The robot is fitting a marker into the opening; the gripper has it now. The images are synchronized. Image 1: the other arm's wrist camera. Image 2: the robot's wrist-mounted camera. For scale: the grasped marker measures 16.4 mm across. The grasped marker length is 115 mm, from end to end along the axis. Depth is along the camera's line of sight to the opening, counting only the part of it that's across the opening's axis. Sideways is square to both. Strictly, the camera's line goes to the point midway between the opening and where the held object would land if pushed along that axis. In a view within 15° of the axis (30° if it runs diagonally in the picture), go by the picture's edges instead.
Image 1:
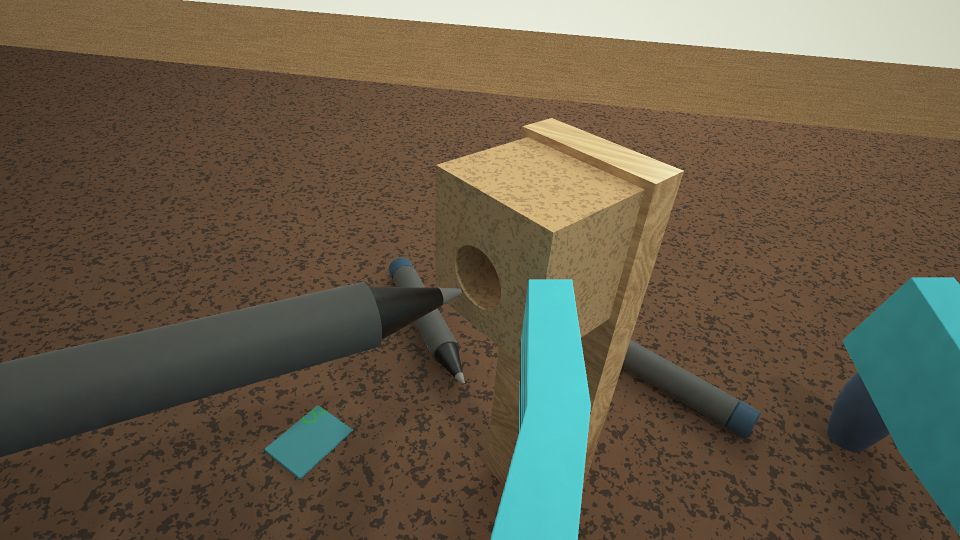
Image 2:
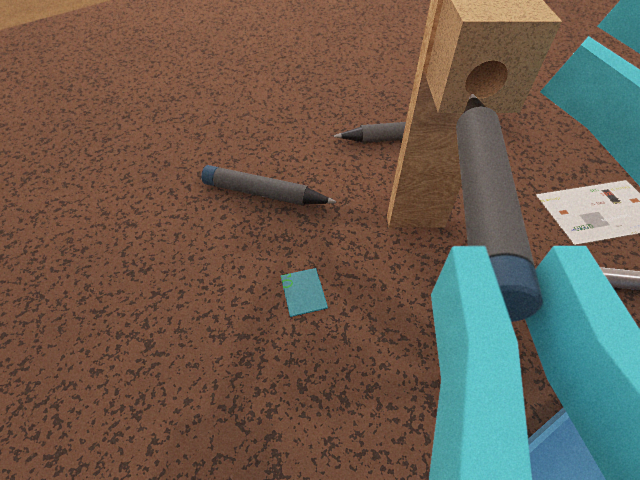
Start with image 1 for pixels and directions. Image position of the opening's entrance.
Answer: [477, 278]

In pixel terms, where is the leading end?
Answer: [460, 291]

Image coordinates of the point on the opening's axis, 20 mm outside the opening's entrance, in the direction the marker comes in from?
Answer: [413, 309]

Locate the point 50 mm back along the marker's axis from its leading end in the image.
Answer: [263, 342]

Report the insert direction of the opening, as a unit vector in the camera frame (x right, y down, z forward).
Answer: [0.75, -0.36, 0.56]

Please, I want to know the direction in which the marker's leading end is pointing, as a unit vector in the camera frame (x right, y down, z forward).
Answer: [0.85, -0.20, 0.48]

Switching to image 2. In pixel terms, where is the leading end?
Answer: [472, 95]

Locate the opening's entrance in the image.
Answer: [486, 80]

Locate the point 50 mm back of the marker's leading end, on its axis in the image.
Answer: [483, 160]

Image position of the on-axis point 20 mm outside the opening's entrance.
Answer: [499, 106]

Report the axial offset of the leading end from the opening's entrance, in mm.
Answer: 1.5 mm

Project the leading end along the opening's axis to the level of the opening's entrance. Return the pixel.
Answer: [471, 93]

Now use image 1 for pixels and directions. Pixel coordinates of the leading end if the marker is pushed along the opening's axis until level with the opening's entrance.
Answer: [464, 289]

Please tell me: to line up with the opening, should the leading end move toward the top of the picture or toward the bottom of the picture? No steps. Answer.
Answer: Up

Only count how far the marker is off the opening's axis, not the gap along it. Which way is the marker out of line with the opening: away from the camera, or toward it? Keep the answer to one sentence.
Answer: It is out of line away from the camera.

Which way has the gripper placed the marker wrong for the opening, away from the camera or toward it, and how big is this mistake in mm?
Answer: Away from the camera, 7.9 mm.

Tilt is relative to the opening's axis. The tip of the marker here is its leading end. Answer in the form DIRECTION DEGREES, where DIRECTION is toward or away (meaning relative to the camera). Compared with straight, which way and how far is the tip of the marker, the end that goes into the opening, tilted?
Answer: toward 5

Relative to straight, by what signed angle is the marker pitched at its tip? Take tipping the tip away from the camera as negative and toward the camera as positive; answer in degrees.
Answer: +5°

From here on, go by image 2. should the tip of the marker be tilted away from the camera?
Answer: no

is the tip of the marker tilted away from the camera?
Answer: yes
